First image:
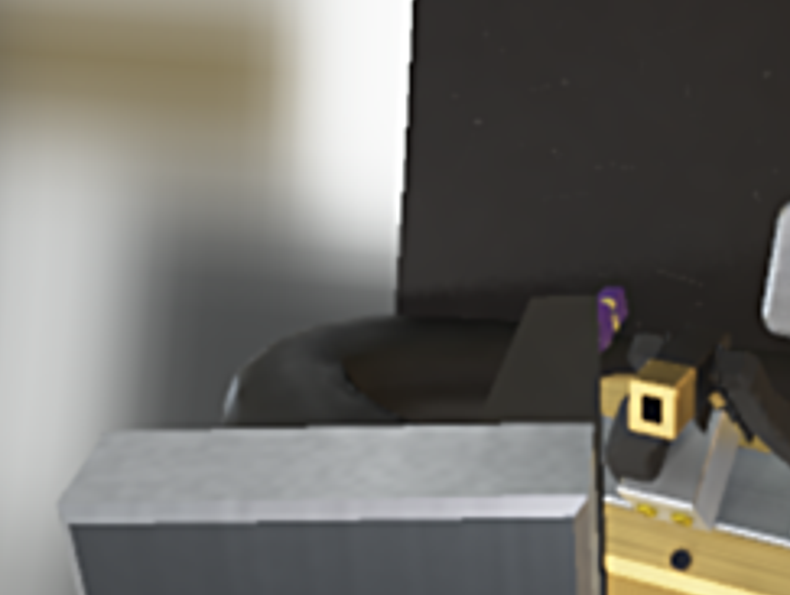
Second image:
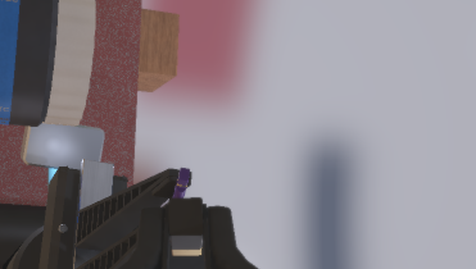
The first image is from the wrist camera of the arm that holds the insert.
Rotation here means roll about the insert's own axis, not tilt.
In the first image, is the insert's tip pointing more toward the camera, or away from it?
Away
